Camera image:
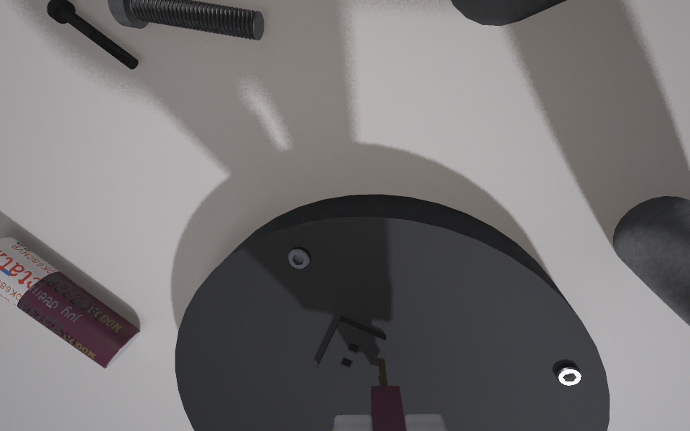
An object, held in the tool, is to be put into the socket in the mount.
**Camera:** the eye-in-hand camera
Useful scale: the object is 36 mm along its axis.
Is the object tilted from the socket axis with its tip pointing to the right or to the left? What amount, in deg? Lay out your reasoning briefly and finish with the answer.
Tip at (381, 369)
10 mm back along its center line: (384, 401)
If it were straight, that would be at (378, 403)
The difference has a component of 5.9 px to the right
At about 4.58 px/mm, that's 5.9 / 4.58 = 1.3 mm
Its back end leans asin(1.3 / 10) = 7° that way, so its tip points to the left
So: 7° left
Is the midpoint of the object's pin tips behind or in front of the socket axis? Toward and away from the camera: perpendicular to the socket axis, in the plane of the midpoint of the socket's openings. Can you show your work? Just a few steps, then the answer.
Tip at (381, 369), socket at (349, 355)
Gap along the axis ≈ 0.4 mm
Pushed straight in, it lands at (381, 368)
Its miss has a component of 6.3 px away from the viewer
Scale that way ≈ 3.16 px/mm
Offset = 6.3 / 3.16 = 2.0 mm
So: behind
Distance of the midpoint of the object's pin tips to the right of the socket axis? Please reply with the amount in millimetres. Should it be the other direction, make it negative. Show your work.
Tip at (381, 369), socket at (349, 355)
Gap along the axis ≈ 0.4 mm
Pushed straight in, it lands at (381, 368)
Its miss has a component of 33.3 px to the right
Scale that way ≈ 4.05 px/mm
Offset = 33.3 / 4.05 = 8.2 mm
So: 8.2
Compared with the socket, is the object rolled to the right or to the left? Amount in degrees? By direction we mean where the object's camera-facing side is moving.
24° left
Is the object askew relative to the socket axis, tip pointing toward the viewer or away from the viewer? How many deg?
4° away
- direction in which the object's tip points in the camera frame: [0.03, -0.30, 0.95]
